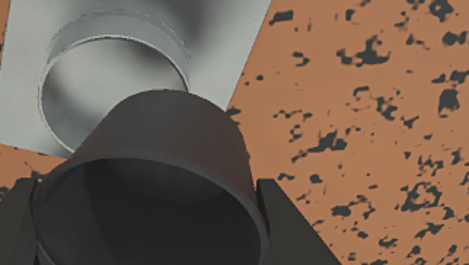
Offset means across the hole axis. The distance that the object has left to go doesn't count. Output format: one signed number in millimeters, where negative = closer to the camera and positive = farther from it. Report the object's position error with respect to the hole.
-2.6
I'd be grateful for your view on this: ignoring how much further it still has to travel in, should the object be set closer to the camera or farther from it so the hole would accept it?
farther
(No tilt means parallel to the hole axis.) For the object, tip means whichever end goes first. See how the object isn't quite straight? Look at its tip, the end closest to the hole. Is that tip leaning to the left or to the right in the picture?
Right
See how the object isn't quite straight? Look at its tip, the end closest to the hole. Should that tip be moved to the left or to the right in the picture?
Left
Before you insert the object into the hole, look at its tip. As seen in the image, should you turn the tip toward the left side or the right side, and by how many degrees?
The left side, 10.4 degrees
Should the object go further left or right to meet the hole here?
left
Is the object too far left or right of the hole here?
right
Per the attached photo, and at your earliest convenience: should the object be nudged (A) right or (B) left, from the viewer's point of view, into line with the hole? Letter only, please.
B
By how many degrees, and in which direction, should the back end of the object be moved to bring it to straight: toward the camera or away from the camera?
3.7°, toward the camera
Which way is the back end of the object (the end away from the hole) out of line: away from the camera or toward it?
Away from the camera
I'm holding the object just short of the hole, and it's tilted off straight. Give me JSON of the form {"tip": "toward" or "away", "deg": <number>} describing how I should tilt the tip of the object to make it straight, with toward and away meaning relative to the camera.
{"tip": "away", "deg": 3.7}
